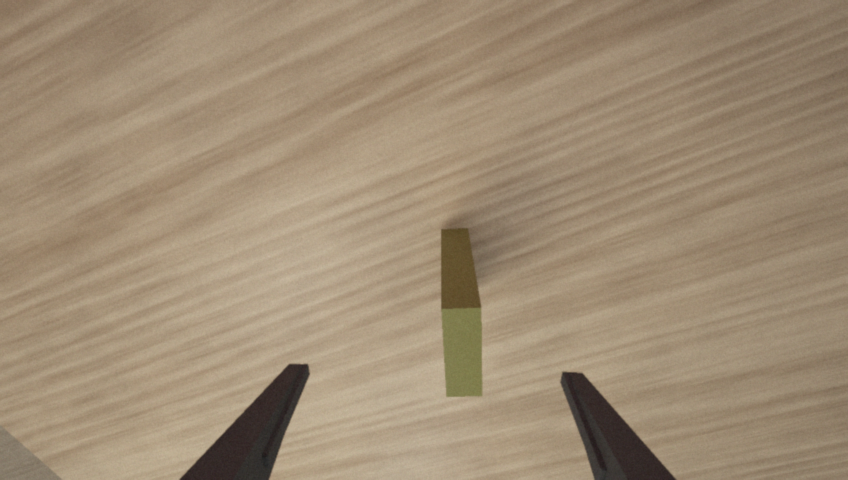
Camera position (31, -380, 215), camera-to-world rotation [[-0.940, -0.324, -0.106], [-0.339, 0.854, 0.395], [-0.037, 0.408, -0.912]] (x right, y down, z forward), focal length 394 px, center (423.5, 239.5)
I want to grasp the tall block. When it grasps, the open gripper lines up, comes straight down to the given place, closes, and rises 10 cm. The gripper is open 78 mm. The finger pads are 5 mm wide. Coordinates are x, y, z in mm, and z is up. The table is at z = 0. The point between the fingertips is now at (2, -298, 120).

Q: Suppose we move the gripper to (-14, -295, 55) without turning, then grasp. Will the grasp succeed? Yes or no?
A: Yes
